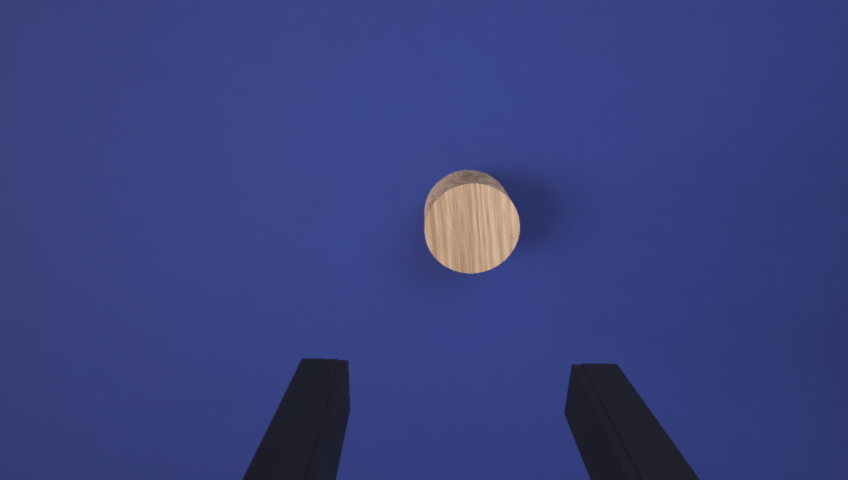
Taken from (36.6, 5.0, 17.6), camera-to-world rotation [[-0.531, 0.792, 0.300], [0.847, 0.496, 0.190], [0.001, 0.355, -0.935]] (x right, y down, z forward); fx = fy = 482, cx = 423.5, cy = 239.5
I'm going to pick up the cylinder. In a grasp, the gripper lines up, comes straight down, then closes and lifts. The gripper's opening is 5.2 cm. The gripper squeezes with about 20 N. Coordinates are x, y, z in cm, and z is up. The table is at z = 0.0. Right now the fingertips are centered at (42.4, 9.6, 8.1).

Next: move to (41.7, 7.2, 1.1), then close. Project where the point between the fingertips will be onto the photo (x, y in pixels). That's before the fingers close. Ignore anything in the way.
(399, 219)

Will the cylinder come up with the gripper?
No.
